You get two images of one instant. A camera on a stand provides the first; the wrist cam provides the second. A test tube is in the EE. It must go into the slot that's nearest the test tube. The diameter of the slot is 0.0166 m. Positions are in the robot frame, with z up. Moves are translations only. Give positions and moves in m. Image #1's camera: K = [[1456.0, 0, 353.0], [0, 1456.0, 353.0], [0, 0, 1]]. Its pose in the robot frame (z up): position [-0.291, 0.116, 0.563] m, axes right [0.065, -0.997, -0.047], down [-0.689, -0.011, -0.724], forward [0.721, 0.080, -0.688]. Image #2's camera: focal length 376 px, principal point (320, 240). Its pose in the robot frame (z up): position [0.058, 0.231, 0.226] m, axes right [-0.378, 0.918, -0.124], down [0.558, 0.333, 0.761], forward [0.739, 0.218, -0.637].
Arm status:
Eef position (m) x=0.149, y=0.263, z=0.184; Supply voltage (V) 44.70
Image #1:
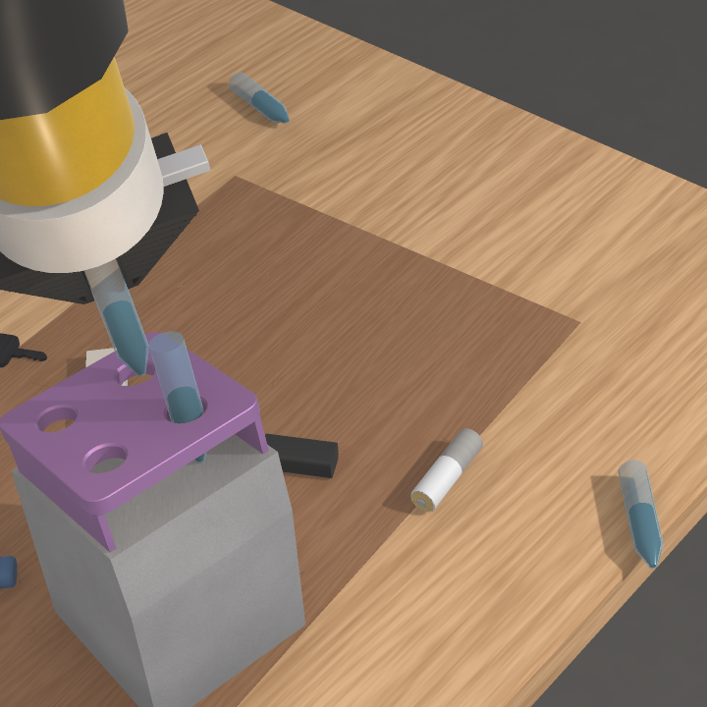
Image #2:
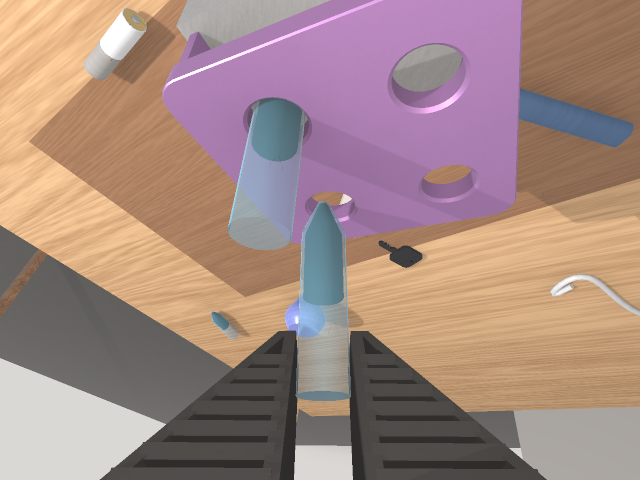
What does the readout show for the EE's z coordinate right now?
0.184

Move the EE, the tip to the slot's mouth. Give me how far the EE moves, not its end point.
x=0.002, y=0.003, z=-0.001
